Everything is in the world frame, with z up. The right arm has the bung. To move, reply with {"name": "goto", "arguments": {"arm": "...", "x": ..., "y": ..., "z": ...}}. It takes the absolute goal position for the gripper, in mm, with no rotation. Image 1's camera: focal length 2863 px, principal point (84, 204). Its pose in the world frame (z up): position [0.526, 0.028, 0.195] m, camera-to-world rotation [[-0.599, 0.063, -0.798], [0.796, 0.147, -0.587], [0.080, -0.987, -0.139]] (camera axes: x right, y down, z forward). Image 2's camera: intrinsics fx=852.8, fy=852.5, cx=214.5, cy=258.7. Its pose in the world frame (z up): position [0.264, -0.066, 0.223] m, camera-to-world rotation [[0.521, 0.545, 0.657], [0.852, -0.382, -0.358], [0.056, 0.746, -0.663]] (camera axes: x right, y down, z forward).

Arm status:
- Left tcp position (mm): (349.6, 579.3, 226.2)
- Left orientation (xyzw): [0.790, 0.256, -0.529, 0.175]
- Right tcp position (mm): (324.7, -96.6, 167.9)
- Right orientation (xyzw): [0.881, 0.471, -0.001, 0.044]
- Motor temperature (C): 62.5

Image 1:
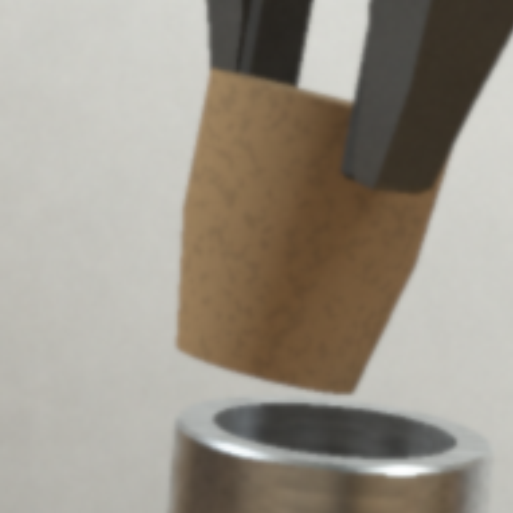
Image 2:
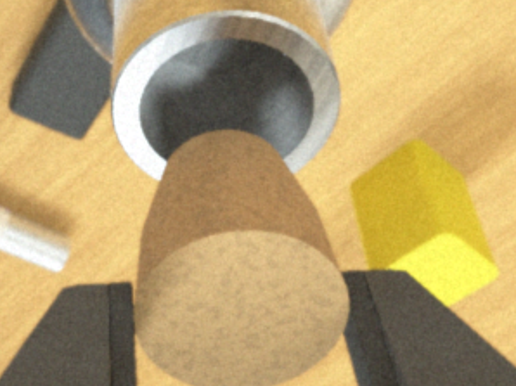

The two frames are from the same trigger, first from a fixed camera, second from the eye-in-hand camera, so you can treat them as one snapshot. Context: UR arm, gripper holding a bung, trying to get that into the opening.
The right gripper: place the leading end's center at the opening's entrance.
{"name": "goto", "arguments": {"arm": "right", "x": 319.2, "y": -92.6, "z": 162.8}}
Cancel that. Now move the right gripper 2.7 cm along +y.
{"name": "goto", "arguments": {"arm": "right", "x": 324.7, "y": -69.6, "z": 167.9}}
